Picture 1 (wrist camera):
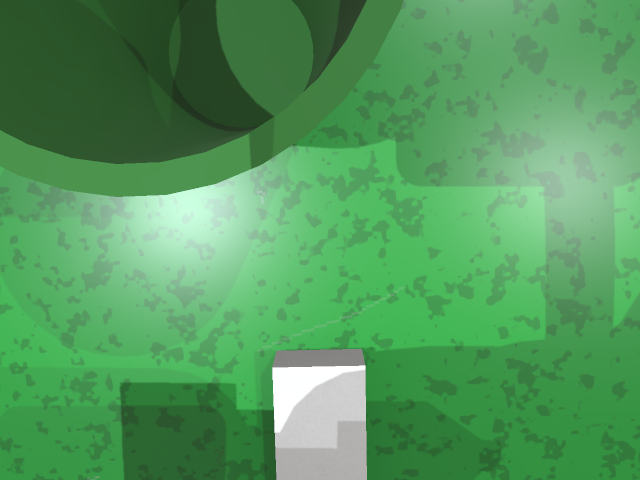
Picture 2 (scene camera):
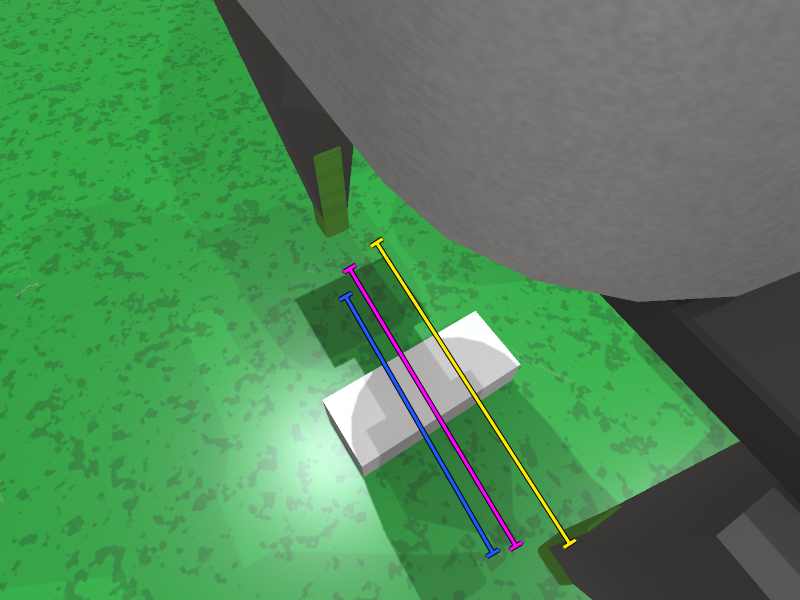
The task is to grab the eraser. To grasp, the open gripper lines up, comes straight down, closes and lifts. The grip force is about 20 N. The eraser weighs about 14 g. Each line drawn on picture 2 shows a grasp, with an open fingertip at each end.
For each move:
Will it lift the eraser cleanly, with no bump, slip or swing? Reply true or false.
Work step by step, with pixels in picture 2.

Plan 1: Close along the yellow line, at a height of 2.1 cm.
Open fingertips: (376, 242) and (569, 543)
Way in: clear.
Between the pads: nothing. They close 0.8 cm short of it.
Answer: false
